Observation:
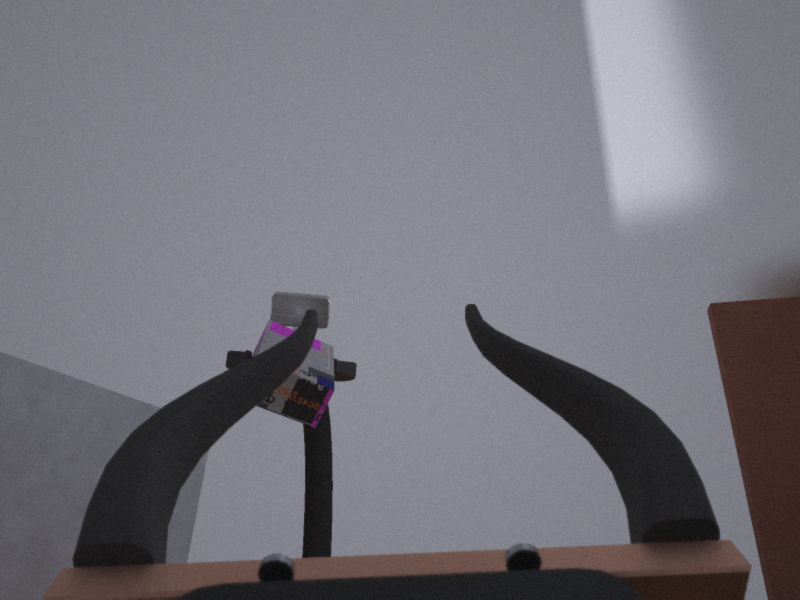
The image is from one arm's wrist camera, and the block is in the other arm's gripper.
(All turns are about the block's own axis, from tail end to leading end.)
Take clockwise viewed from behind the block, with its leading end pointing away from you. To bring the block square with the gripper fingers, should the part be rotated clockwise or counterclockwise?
clockwise

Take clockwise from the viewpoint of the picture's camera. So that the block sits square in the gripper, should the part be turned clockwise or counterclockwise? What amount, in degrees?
counterclockwise, 18 degrees

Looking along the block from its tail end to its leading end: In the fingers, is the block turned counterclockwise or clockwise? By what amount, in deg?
counterclockwise, 18 degrees

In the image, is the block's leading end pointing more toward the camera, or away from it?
toward

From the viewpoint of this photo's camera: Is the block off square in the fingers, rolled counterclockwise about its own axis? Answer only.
no
